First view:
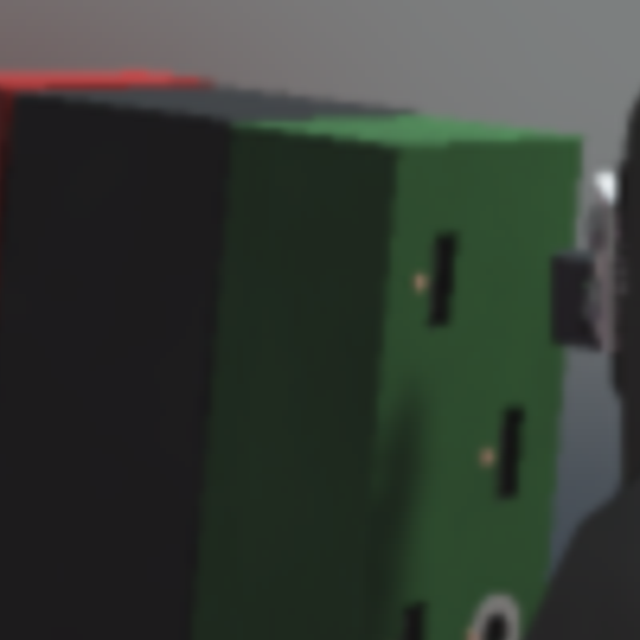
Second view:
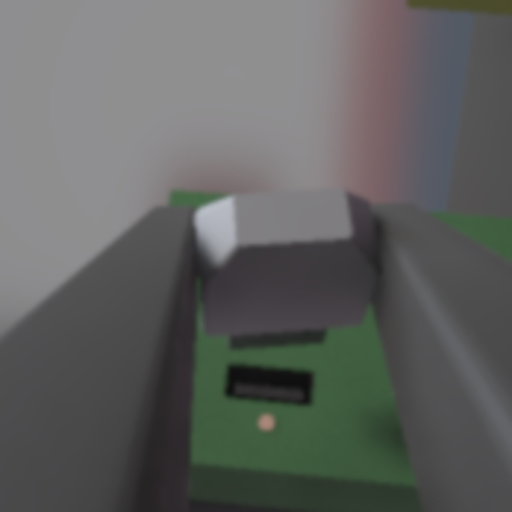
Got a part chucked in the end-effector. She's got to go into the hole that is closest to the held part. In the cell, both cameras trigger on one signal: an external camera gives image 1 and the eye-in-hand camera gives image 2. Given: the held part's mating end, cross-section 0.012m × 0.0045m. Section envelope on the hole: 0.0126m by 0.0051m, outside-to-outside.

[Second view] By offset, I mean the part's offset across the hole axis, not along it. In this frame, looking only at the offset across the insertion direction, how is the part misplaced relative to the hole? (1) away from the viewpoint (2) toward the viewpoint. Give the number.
1
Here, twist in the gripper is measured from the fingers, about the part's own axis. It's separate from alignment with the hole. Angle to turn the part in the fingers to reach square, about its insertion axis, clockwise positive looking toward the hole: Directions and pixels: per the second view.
+4°
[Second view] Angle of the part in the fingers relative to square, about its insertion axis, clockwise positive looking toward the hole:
-4°
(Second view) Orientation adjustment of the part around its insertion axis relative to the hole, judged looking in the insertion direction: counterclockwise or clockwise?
clockwise
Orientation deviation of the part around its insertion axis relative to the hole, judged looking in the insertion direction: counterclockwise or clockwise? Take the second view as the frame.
counterclockwise
